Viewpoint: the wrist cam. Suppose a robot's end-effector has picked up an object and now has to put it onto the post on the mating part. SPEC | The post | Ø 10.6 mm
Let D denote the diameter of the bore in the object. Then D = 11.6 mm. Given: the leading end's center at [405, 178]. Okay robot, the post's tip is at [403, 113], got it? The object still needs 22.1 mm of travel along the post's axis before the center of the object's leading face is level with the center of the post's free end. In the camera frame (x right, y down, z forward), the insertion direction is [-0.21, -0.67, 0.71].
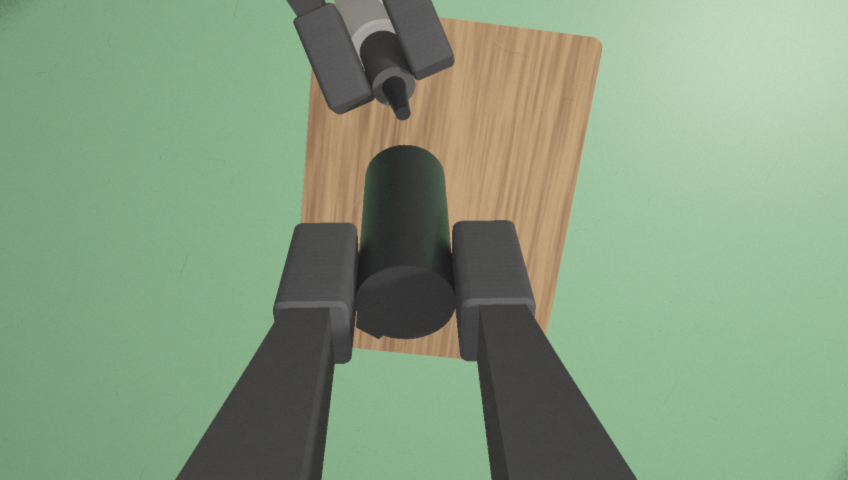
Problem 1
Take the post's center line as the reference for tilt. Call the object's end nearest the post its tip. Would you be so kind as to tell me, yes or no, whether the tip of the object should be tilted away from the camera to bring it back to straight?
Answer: No
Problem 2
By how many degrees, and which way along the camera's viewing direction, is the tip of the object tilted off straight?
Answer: 7° away from the camera
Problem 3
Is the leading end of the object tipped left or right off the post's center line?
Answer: Right
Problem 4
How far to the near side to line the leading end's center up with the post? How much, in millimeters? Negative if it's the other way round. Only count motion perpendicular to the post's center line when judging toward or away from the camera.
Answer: -1.5
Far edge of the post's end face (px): [405, 120]
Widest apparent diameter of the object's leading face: 80 px
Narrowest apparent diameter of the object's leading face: 67 px
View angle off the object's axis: 33°
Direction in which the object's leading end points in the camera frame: [-0.03, -0.62, 0.79]
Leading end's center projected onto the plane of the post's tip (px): [384, 113]
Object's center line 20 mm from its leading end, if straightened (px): [428, 253]
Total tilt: 12°
